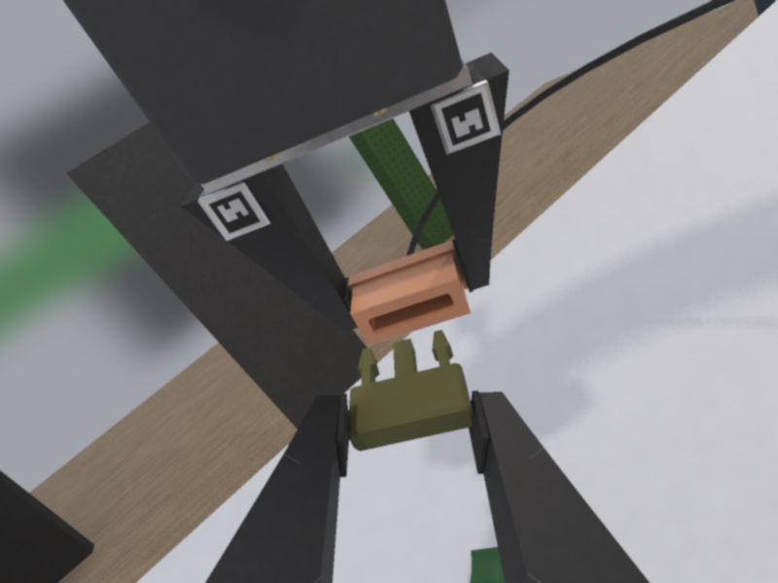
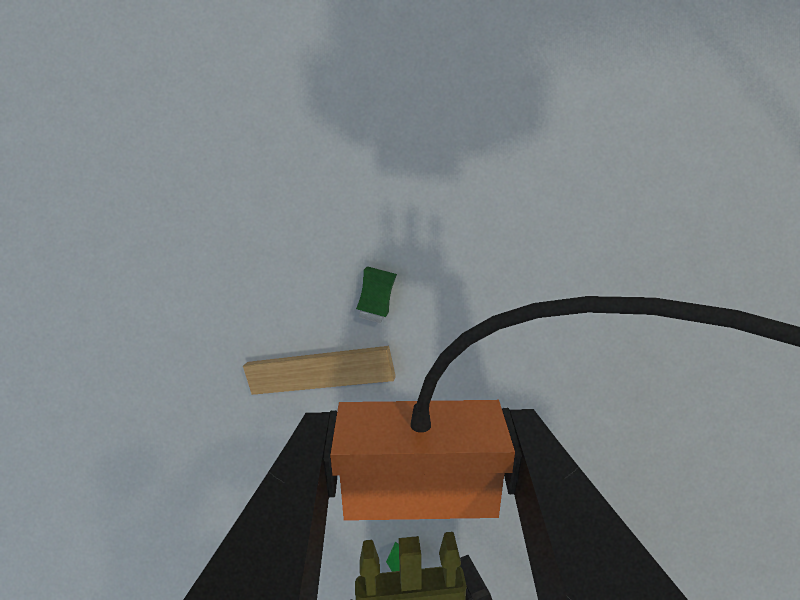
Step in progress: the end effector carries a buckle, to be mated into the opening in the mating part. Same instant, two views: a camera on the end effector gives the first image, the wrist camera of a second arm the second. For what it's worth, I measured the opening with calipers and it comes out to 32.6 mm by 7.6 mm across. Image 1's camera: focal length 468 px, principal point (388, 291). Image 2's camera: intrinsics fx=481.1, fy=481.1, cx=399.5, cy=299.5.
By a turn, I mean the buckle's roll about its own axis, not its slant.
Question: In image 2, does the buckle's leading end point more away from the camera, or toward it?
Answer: toward

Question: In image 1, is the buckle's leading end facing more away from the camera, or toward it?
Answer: away

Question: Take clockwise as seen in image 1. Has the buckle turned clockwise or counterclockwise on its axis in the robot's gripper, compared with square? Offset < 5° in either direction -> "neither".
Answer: counterclockwise
